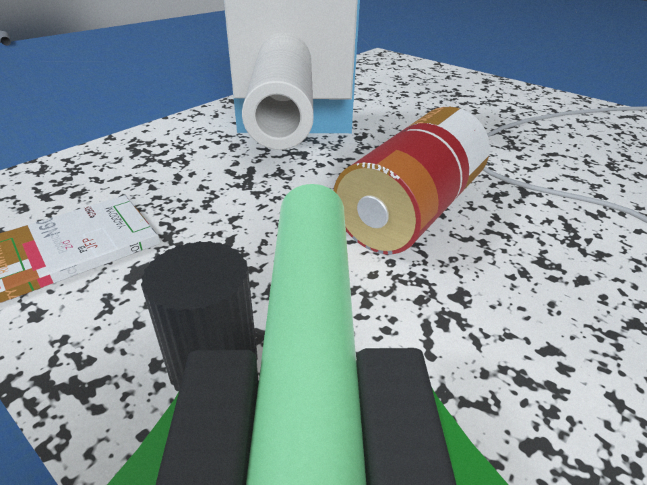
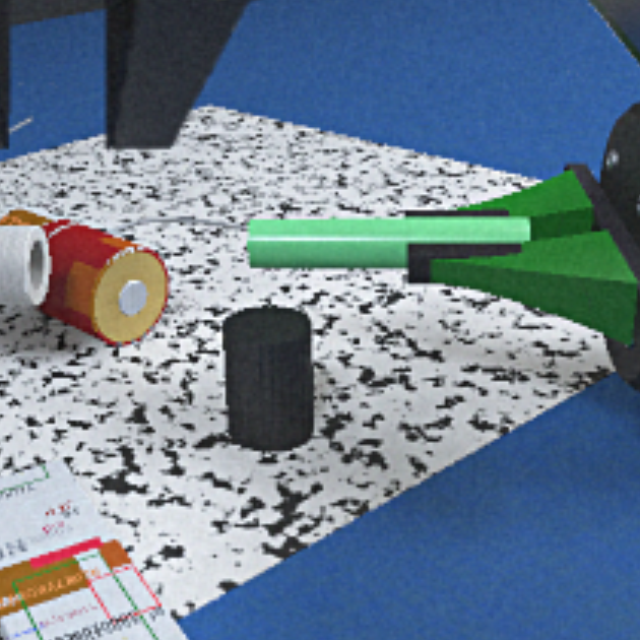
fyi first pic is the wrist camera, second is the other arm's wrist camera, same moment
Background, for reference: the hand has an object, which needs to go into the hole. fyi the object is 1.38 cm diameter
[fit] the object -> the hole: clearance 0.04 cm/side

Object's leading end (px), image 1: (312, 211)
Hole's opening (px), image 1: (277, 117)
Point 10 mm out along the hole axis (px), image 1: (276, 130)
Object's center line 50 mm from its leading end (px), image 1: (307, 424)
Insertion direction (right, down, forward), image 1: [-0.03, -0.61, 0.79]
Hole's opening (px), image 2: (38, 265)
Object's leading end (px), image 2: (250, 243)
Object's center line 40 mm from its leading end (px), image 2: (402, 244)
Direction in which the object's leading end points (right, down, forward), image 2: [-0.95, 0.00, 0.30]
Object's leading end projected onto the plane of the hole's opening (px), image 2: (47, 243)
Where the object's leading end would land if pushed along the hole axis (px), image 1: (310, 109)
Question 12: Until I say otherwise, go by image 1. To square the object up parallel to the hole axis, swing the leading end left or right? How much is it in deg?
Left, 1 deg
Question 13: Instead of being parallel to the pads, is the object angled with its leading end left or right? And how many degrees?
Right, 1 deg
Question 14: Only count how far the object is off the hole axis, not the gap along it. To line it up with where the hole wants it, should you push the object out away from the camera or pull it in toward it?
Push out
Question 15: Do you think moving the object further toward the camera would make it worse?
Yes
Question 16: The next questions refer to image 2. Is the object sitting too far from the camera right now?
Yes
